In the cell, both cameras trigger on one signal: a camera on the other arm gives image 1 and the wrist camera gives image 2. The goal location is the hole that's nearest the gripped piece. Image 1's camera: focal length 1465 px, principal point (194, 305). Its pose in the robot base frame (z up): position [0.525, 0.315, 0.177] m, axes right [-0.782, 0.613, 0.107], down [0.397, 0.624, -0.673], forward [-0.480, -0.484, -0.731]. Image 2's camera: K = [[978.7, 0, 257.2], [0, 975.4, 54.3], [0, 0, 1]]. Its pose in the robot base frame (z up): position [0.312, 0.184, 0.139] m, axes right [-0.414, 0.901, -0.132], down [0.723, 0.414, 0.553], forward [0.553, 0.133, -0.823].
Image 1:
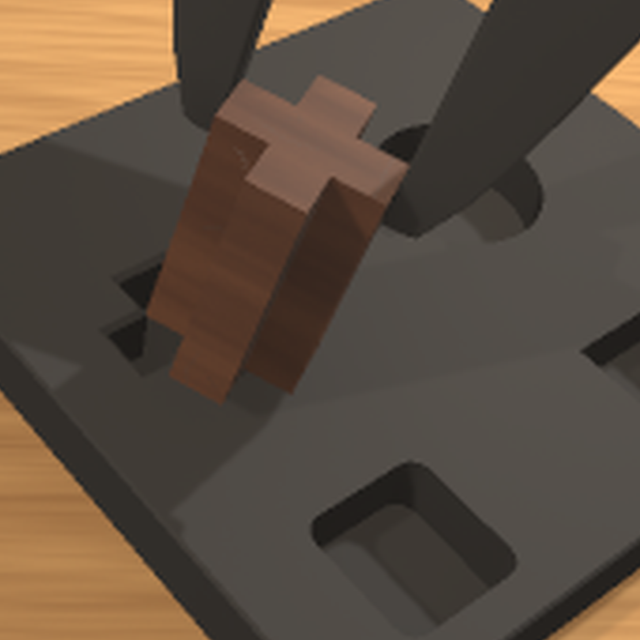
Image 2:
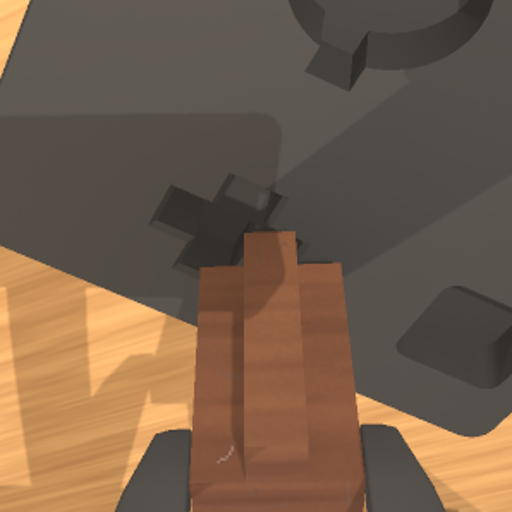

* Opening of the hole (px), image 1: (191, 317)
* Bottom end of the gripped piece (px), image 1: (230, 335)
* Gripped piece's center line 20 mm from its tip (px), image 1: (270, 241)
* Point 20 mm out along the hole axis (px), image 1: (207, 217)
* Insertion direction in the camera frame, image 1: [-0.11, 0.67, 0.73]
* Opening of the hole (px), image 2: (228, 234)
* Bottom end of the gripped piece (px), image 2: (271, 282)
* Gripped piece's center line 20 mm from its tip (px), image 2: (274, 384)
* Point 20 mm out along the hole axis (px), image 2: (207, 329)
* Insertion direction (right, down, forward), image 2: [0.13, -0.55, 0.82]
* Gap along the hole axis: 5.3 mm
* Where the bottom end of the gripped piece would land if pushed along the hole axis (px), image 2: (274, 259)
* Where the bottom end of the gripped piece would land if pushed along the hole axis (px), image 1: (225, 360)
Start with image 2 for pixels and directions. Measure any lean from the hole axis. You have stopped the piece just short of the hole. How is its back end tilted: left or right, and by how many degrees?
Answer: Right, 8°
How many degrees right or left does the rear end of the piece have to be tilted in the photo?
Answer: 8° left.
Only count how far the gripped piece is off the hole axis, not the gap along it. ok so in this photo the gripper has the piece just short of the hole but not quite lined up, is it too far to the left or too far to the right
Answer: too far to the right
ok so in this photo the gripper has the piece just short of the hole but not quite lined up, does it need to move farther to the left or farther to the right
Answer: farther to the left
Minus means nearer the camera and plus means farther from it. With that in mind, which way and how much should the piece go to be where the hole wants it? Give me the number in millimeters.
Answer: -3.5 mm
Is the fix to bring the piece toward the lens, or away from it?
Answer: Toward the lens, 3.5 mm.
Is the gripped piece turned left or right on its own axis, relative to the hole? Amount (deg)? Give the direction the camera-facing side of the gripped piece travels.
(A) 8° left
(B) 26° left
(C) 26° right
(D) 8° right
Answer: B
